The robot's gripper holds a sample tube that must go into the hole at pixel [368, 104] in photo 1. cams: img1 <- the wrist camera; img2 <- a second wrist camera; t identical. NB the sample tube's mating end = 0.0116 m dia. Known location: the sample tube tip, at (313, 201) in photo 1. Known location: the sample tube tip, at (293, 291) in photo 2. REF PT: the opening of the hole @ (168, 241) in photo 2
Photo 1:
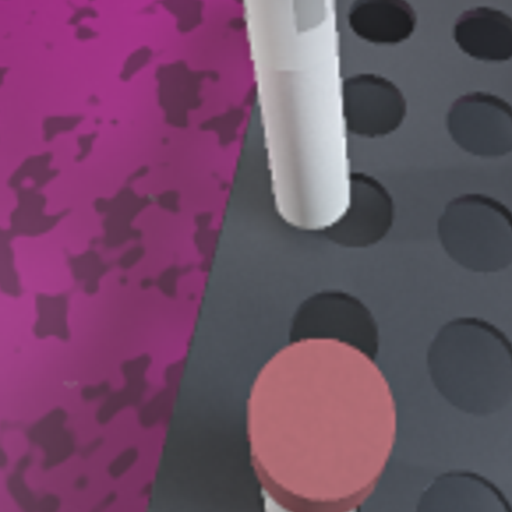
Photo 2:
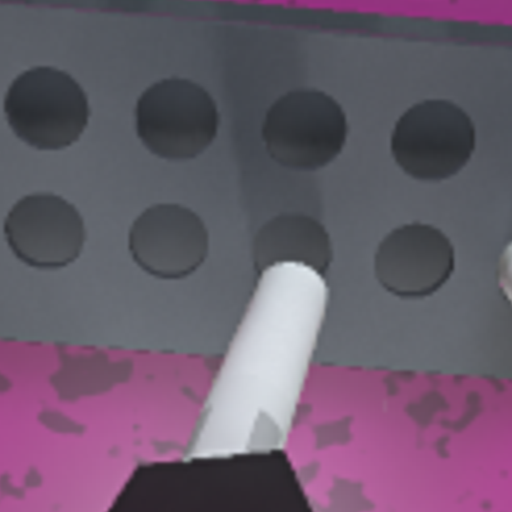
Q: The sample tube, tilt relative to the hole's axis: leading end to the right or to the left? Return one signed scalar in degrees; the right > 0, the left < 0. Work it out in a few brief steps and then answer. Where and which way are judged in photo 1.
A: Leading end at (313, 201)
30 mm back along its center line: (295, 55)
If it were straight, that would be at (321, 95)
The difference has a component of 32.2 px to the left
At about 7.46 px/mm, that's 32.2 / 7.46 = 4.3 mm
Its back end leans asin(4.3 / 30) = 8° that way, so its leading end points to the right
Answer: +8
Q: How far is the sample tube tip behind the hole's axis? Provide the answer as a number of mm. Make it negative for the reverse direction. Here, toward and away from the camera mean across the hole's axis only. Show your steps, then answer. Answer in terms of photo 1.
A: Photo 1: leading end at (313, 201), hole at (368, 104)
Photo 2: leading end at (293, 291), hole at (168, 241)
Let g be the gap along the axis, d the offset away from photo 1's camera, and s the offset to the right in photo 1
s ≈ -7.2 mm
In photo 1 it looks -16.3 mm out along the axis: 0.55 g + 0.83 d + 0.04 s = -16.3
In photo 2 it looks 21.3 mm across the axis (right is positive): -0.98 d - 0.18 s = 21.3
Solving: g = 1.7 mm, d = -20.4 mm
Answer: -20.4
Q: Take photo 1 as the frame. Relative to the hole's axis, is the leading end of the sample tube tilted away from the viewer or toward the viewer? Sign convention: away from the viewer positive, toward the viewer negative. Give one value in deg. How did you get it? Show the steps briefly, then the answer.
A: If it were straight, the sample tube would be seen about 27° from end-on
It's seen about 40° from end-on
Its back end leans 40 - 27 = 13° away from the viewer, so its leading end points toward the viewer
Answer: -13
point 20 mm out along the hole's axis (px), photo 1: (379, 34)
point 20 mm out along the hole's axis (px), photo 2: (158, 288)
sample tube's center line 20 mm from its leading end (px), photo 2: (268, 359)
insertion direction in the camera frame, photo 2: [0.01, -0.36, 0.93]
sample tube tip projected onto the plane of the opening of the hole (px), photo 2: (292, 288)
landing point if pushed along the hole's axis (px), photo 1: (313, 206)
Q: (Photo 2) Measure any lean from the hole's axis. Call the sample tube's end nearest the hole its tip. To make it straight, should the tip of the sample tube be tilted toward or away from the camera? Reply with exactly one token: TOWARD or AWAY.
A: AWAY
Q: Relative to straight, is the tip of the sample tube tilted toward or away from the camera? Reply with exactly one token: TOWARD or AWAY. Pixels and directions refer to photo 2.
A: TOWARD
